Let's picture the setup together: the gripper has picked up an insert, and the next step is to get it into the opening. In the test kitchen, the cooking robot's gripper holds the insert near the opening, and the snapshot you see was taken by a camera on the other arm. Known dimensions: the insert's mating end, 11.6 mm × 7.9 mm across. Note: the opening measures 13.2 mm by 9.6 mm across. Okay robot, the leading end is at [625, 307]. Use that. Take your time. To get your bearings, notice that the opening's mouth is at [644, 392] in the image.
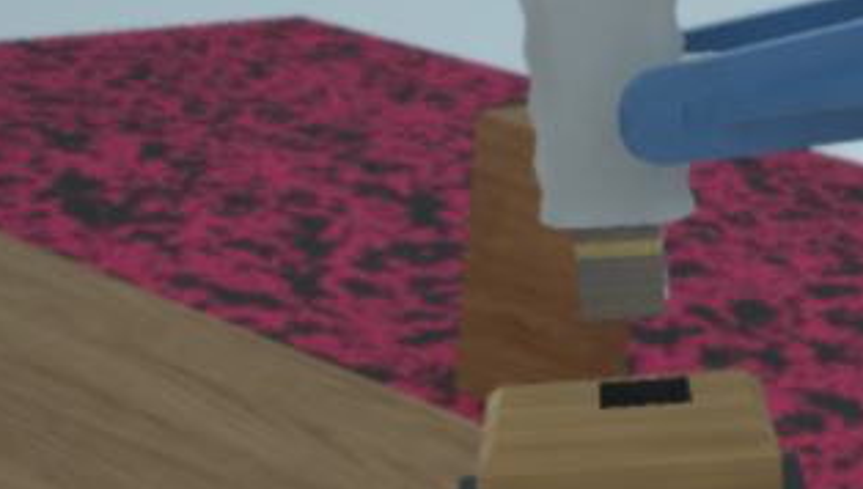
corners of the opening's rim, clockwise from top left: [598, 382], [688, 376], [692, 402], [599, 409]
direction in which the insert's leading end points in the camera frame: [0.06, 0.92, 0.38]
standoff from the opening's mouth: 14.2 mm
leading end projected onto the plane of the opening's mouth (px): [632, 399]

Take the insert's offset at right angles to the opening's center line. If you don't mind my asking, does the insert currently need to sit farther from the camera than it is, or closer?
farther

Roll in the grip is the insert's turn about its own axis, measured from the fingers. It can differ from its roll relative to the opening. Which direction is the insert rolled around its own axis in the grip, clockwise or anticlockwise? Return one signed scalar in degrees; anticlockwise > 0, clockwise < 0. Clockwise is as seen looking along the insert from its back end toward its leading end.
-30.1

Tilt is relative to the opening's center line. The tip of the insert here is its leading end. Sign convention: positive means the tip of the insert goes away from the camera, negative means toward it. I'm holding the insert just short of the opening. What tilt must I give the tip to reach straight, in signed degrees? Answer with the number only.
-2.3

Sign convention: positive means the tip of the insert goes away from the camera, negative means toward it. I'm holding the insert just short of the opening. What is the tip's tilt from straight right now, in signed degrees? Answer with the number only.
2.3

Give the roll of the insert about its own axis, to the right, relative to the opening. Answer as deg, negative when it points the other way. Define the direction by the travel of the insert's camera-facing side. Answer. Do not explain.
-4.2

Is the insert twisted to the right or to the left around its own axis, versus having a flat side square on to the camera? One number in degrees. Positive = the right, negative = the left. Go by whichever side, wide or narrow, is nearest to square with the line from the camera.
-4.4
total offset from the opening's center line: 2.9 mm
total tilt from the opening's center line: 2.5°
